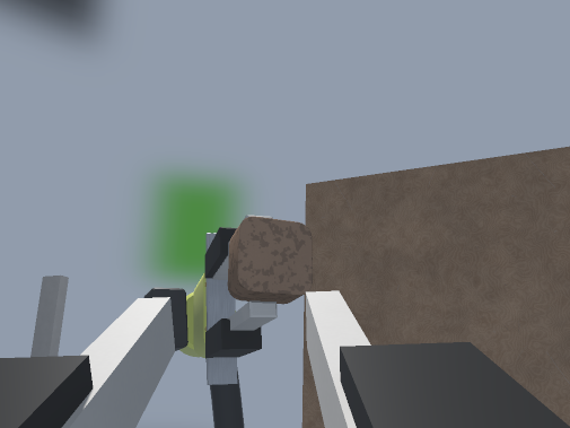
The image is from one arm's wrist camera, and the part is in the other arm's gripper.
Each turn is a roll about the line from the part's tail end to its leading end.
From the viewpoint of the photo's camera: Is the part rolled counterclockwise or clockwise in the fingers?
clockwise
